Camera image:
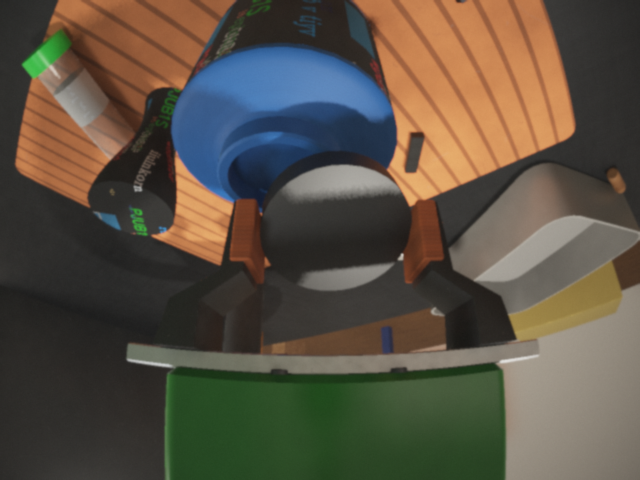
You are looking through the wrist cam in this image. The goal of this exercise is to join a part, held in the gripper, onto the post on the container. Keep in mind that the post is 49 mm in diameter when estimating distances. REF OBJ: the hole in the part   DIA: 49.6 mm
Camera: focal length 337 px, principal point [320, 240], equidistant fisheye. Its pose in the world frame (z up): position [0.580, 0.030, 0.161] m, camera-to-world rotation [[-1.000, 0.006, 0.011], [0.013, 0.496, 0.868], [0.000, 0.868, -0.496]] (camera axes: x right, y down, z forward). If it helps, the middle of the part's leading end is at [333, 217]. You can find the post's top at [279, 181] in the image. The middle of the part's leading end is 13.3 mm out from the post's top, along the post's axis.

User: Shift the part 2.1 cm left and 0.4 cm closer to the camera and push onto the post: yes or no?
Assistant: No. Tilt the part's tail end 4° left and 23° farther from the camera, pivoting on its leading end. Then make that move, and guide it straight on.

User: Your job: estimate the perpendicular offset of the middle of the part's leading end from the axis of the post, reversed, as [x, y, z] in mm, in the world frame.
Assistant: [20.3, -4.9, 0.0]

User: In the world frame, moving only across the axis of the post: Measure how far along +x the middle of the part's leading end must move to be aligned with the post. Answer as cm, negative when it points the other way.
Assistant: +2.0

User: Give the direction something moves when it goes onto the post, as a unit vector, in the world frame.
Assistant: [0.00, 0.00, -1.00]

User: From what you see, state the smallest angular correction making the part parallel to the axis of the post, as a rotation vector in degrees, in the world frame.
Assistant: [-23, 6, 0]

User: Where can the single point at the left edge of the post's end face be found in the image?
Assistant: [219, 180]

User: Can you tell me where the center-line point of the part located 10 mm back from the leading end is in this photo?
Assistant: [337, 233]

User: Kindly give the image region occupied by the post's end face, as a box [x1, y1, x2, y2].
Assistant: [219, 136, 341, 215]

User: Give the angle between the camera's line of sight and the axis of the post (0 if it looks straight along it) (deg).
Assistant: 51

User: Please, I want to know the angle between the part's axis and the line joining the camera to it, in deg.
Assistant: 34

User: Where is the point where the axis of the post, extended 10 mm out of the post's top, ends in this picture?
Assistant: [277, 202]

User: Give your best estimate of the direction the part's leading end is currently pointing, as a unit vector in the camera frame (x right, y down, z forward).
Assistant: [-0.09, -0.60, 0.79]

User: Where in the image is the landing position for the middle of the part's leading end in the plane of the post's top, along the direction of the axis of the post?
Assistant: [332, 188]
